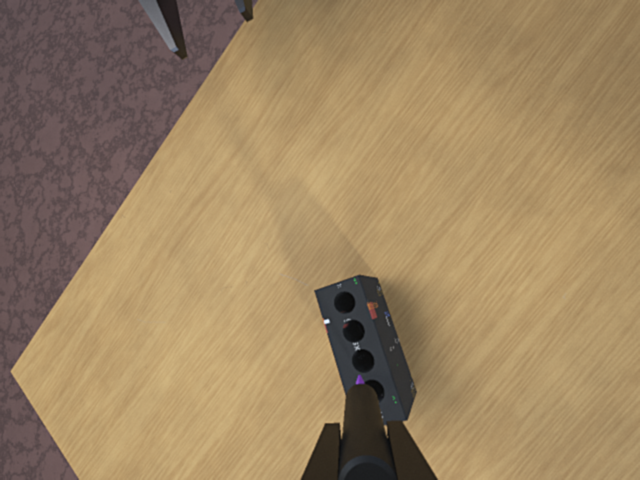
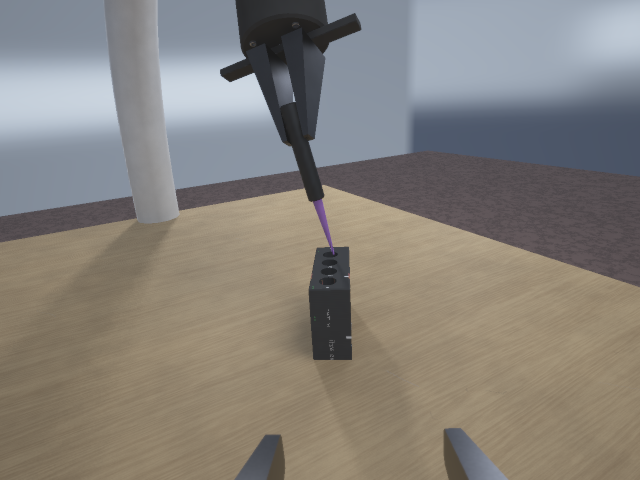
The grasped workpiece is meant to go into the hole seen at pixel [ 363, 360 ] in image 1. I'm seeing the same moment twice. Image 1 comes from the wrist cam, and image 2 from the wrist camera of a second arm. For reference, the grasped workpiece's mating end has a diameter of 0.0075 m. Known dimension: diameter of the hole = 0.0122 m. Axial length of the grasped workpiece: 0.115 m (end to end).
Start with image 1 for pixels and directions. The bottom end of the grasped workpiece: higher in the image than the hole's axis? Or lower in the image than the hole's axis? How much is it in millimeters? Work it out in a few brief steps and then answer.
Tip at [359, 376], hole at [363, 360]
Gap along the axis ≈ 4.1 mm
Pushed straight in, it lands at [361, 374]
Its miss has a component of 14.0 px down in the image
Scale that way ≈ 1.98 px/mm
Offset = 14.0 / 1.98 = 7.1 mm
So: 7.1 mm lower
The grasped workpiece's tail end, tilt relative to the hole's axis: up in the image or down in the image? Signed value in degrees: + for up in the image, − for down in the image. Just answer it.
2
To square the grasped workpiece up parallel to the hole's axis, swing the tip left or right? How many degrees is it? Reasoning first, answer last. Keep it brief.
Tip at [359, 376]
50 mm back along its center line: [361, 403]
If it were straight, that would be at [330, 404]
The difference has a component of 30.6 px right
At about 2.54 px/mm, that's 30.6 / 2.54 = 12.0 mm
Its tail end leans asin(12.0 / 50) = 14° that way, so its tip points left
So: 14° right
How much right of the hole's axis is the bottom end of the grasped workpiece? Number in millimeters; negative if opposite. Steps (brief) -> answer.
Tip at [359, 376], hole at [363, 360]
Gap along the axis ≈ 4.1 mm
Pushed straight in, it lands at [361, 374]
Its miss has a component of 1.8 px left
Scale that way ≈ 1.88 px/mm
Offset = 1.8 / 1.88 = 1.0 mm
So: -1.0
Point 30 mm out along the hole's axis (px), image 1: [348, 372]
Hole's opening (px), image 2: [329, 262]
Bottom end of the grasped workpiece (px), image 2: [333, 254]
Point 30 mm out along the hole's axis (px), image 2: [327, 225]
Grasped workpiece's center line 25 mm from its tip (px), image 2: [324, 224]
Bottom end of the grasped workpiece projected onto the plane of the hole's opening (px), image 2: [333, 259]
